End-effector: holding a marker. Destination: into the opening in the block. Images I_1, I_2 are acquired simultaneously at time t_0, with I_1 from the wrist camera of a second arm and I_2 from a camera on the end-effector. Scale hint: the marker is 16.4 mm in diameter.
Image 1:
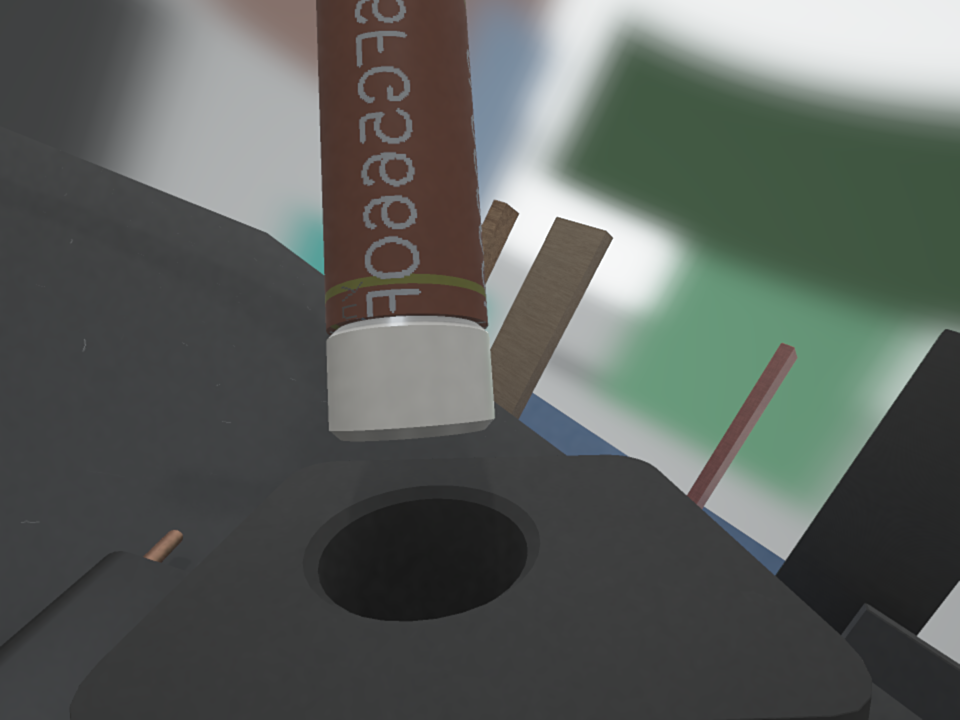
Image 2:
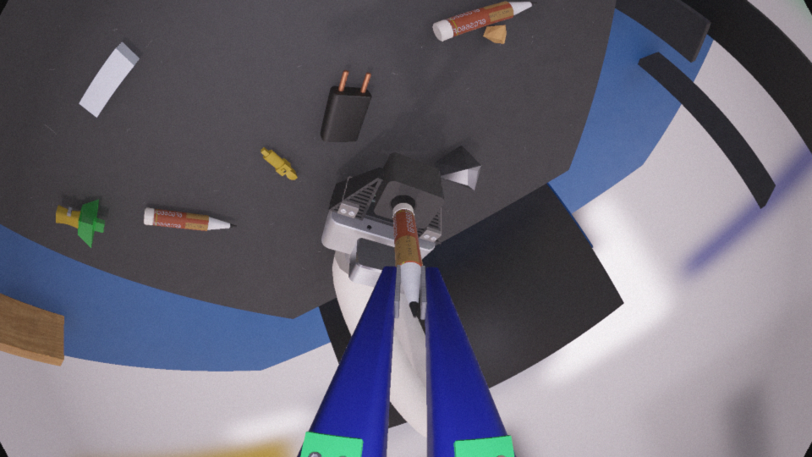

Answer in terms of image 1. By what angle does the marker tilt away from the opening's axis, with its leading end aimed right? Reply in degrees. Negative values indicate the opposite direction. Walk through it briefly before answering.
Leading end at (415, 433)
30 mm back along its center line: (400, 155)
If it were straight, that would be at (402, 117)
The difference has a component of 3.8 px left
At about 10.15 px/mm, that's 3.8 / 10.15 = 0.4 mm
Its tail end leans asin(0.4 / 30) = 1° that way, so its leading end points right
=> 1
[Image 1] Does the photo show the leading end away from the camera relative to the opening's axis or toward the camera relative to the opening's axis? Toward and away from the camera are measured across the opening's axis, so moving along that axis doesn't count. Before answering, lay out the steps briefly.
Image 1: leading end at (415, 433), opening at (425, 535)
Image 2: leading end at (403, 211), opening at (403, 205)
Let g be the gap along the axis, d the offset away from image 1's camera, and s the offset to the right in image 1
s ≈ -0.7 mm
In image 1 it looks 9.7 mm out along the axis: 0.86 g + 0.51 d = 9.7
In image 2 it looks 5.0 mm out along the axis: 0.67 g - 0.71 d + 0.21 s = 5.0
Solving: g = 10.0 mm, d = 2.2 mm
=> Away
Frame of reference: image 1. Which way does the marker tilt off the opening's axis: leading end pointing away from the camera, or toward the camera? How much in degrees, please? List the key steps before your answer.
If it were straight, the marker would be seen about 72° from end-on
It's seen about 87° from end-on
Its tail end leans 87 - 72 = 15° away from the camera, so its leading end points toward the camera
=> Toward, 15 degrees
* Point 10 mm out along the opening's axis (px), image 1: (421, 439)
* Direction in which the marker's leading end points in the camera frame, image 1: [0.07, 0.99, -0.10]
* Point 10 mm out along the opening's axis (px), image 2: (403, 213)
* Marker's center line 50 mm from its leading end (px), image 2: (407, 249)
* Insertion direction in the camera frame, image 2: [0.00, -0.73, 0.68]
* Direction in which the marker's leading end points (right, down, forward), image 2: [-0.06, -0.54, 0.84]
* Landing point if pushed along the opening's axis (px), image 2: (403, 203)
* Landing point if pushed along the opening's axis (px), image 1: (418, 524)
